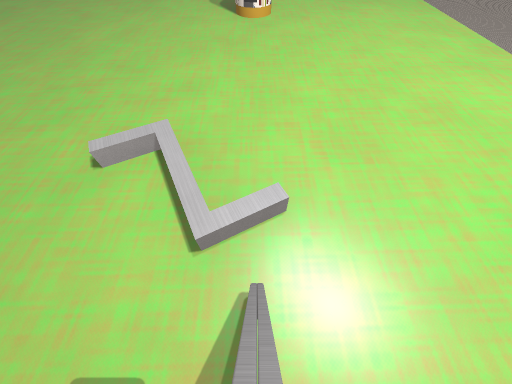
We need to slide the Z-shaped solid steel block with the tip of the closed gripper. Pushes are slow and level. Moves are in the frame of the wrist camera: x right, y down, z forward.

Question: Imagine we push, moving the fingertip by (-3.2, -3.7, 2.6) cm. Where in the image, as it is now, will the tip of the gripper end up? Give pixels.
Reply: (208, 213)

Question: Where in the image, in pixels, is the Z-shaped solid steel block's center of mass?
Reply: (181, 174)

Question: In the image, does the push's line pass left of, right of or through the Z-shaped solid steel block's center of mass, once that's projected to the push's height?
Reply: Through it

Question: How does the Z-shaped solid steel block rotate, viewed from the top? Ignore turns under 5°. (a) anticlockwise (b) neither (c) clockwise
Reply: b

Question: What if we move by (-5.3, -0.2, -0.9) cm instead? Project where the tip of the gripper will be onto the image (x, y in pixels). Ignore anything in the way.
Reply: (149, 292)

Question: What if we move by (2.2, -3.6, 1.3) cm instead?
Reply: (294, 218)
